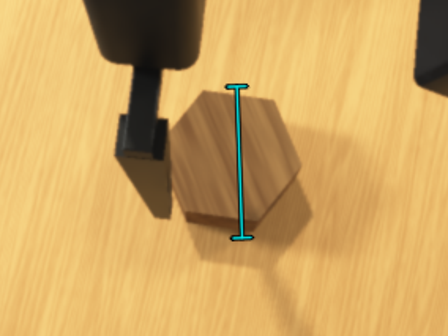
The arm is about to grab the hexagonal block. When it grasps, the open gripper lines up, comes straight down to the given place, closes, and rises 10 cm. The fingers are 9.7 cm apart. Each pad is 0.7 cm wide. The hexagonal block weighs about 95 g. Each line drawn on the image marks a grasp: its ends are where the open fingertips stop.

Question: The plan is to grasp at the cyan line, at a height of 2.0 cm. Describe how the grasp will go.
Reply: It's held firmly, and lifts cleanly.
